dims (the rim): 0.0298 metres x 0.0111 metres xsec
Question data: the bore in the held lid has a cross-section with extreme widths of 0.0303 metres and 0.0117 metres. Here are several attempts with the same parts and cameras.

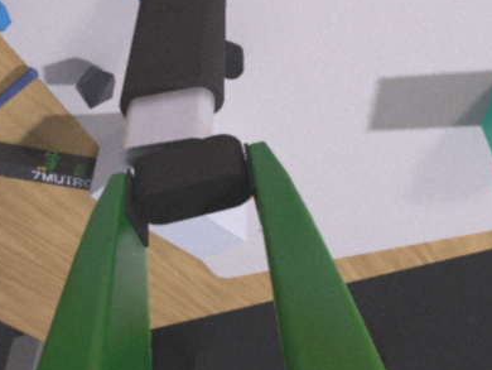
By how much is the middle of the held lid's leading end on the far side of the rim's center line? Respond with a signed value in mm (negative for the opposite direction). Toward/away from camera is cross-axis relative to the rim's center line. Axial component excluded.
-2.6
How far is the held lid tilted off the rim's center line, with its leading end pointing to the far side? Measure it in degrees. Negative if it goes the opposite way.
+3
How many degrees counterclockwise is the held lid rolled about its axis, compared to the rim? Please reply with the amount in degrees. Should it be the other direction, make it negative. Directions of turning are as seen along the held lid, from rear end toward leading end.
0

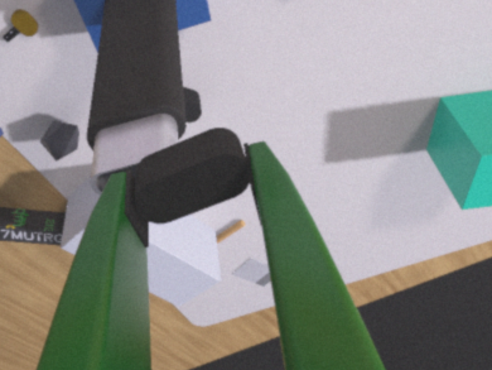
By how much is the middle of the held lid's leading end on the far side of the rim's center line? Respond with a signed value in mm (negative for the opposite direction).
-9.0
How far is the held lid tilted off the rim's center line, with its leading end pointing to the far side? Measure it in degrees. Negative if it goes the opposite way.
+11
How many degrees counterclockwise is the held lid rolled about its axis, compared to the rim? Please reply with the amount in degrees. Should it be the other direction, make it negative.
+7

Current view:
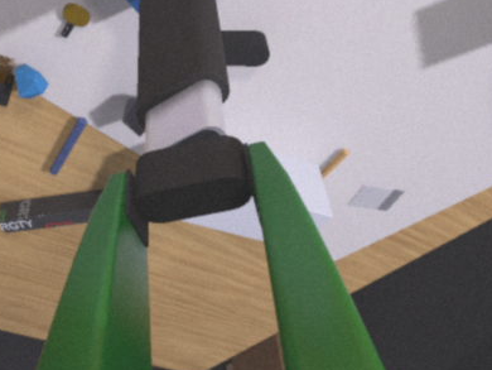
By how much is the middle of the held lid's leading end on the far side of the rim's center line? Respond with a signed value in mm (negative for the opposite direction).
-8.0
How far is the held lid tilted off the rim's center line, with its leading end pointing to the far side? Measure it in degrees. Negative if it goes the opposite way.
0
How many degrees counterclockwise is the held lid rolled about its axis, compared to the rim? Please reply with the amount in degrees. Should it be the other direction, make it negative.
-19

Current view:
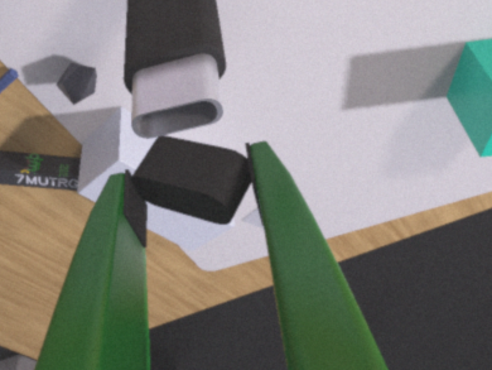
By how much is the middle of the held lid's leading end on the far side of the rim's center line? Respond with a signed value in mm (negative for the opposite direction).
+1.4
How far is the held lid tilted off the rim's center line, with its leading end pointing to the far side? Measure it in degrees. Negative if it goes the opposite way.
-8
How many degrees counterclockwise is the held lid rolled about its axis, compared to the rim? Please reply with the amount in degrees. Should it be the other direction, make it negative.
0

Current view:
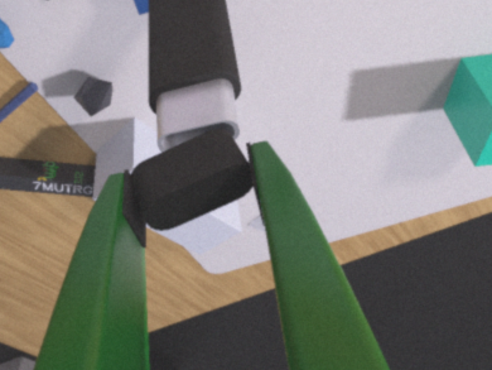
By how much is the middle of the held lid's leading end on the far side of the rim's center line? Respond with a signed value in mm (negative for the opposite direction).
-15.4
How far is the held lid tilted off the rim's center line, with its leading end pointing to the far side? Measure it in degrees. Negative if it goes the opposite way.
+3
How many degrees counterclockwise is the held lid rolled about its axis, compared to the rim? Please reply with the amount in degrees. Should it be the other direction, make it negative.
0

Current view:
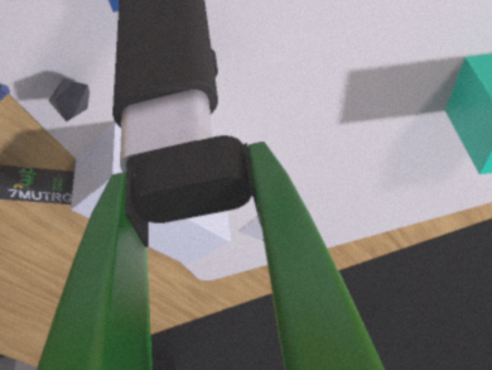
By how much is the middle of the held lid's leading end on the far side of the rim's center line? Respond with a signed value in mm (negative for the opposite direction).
-1.7
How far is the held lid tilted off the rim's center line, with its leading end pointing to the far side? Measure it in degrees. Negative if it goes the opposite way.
+1
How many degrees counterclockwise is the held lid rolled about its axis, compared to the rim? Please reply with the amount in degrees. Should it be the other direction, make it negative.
0

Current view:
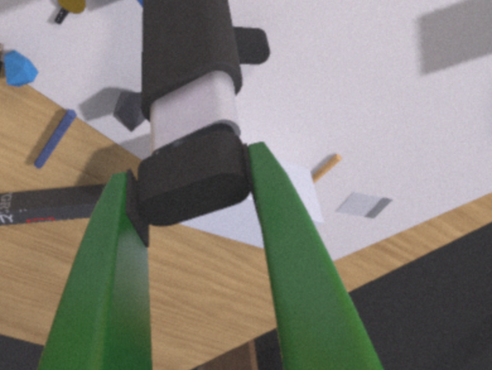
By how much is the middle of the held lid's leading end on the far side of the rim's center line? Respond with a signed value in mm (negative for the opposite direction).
+1.0
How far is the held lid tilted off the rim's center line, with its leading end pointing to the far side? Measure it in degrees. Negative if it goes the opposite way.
0
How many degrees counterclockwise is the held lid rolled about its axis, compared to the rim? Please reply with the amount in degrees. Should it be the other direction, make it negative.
-5

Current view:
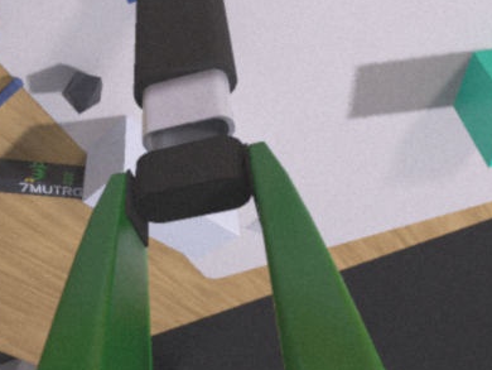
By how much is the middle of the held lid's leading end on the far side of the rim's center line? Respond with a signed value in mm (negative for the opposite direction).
0.0
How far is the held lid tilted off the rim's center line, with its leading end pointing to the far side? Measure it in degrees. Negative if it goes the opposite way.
0
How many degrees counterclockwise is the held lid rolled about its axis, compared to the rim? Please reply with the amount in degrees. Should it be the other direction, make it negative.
0
